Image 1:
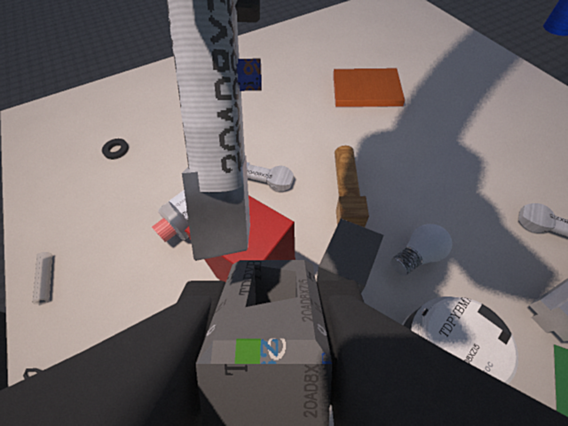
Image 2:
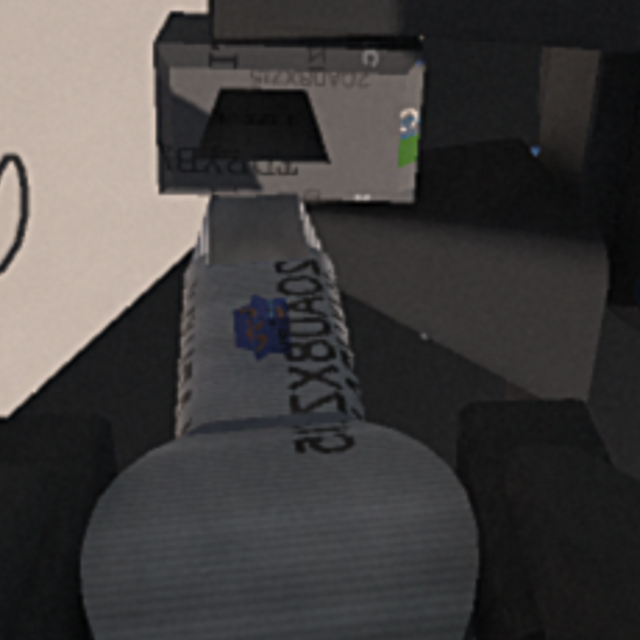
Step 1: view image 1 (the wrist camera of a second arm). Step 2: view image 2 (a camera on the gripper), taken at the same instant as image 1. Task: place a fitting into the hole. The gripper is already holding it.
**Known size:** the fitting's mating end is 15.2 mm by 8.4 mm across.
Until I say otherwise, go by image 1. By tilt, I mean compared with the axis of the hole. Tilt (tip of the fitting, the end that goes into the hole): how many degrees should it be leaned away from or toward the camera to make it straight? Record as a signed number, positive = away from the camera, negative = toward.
-5°

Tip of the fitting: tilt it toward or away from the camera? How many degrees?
Toward, 5°

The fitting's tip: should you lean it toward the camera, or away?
toward

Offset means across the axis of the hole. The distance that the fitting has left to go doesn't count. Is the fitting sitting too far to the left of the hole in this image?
Yes

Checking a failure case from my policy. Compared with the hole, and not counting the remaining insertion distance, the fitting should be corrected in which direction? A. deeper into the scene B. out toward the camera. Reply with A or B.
B

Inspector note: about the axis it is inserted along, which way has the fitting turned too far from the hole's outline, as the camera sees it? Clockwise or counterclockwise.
counterclockwise

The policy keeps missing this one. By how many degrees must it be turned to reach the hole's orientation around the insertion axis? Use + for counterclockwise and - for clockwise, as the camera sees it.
-4°
